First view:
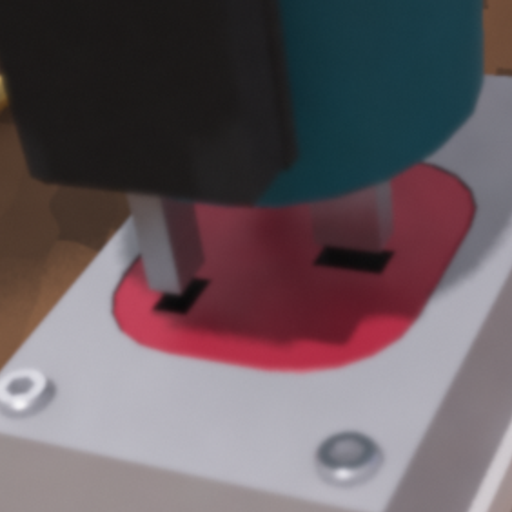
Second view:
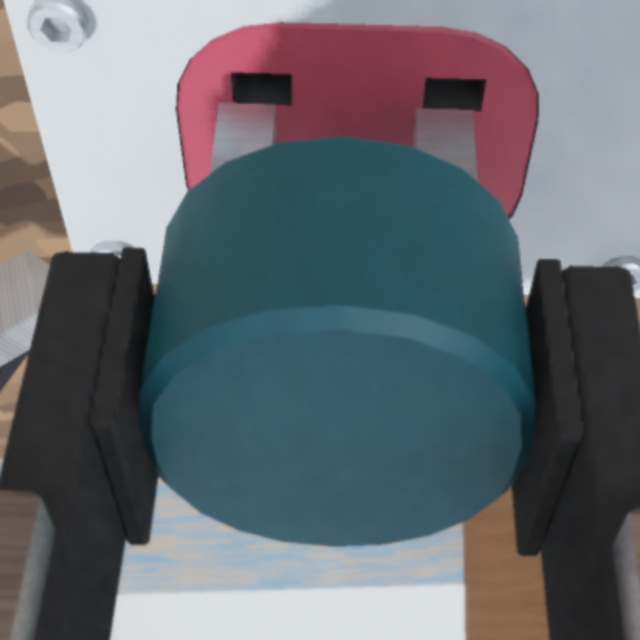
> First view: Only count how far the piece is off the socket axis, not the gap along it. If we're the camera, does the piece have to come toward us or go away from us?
away from us
